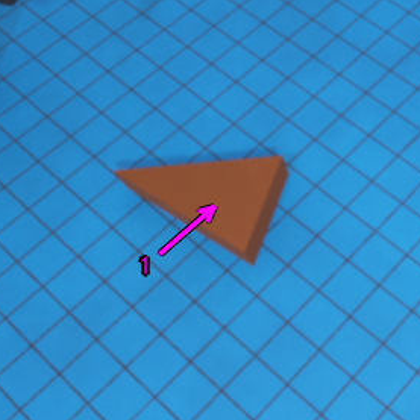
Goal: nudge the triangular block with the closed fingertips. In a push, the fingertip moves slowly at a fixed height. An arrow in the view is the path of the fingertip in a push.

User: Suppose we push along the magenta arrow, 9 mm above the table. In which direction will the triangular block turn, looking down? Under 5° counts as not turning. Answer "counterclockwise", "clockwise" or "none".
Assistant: none
